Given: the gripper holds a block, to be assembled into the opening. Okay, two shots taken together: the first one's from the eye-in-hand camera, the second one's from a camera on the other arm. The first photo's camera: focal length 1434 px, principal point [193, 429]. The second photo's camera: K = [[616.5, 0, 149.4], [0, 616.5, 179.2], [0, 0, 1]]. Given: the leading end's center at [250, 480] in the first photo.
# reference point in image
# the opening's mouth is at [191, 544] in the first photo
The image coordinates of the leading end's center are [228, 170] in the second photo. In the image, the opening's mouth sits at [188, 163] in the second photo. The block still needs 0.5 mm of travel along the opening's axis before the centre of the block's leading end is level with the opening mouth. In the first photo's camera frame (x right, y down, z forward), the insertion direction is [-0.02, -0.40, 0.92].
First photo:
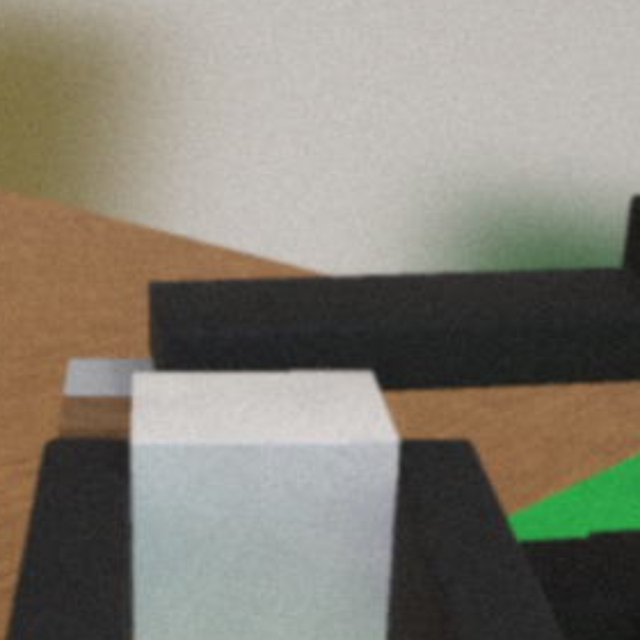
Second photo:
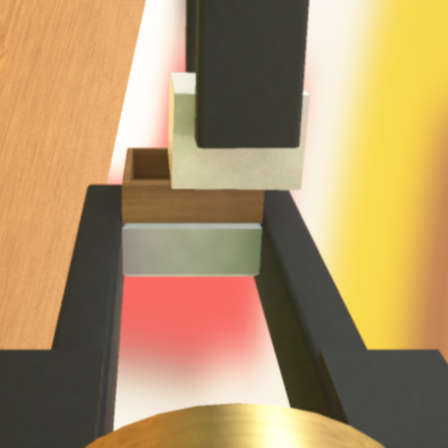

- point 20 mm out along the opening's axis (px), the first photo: [194, 615]
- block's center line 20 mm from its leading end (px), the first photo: [259, 544]
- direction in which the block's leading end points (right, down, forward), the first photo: [-0.03, -0.39, 0.92]
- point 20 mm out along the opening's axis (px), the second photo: [190, 95]
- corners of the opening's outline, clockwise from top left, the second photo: [132, 148], [238, 148], [255, 181], [129, 181]
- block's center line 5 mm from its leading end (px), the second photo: [229, 152]
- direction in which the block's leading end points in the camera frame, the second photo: [-0.01, 0.95, 0.31]
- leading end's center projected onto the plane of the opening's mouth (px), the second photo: [228, 171]
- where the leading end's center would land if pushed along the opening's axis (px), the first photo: [249, 478]
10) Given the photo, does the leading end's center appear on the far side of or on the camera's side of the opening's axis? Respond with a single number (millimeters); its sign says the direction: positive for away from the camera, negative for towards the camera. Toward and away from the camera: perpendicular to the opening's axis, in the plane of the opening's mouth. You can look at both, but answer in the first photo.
-10
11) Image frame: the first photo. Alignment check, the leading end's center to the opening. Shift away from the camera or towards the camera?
away
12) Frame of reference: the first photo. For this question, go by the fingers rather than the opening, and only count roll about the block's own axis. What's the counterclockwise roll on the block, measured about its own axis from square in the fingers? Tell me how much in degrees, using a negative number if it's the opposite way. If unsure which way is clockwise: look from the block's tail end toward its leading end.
0
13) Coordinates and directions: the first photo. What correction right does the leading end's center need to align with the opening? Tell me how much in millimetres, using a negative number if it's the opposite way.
-9
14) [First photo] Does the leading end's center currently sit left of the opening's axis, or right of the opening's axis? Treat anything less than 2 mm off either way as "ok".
right
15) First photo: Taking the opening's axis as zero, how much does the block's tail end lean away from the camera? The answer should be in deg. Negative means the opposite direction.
-1
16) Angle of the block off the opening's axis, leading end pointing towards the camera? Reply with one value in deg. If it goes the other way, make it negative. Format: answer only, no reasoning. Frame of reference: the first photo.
-1
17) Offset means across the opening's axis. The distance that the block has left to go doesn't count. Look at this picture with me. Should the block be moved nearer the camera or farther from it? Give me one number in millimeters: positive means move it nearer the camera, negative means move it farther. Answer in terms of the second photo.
-7 mm
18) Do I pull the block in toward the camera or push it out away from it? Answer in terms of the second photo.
Push it out away from the camera, 7 mm.
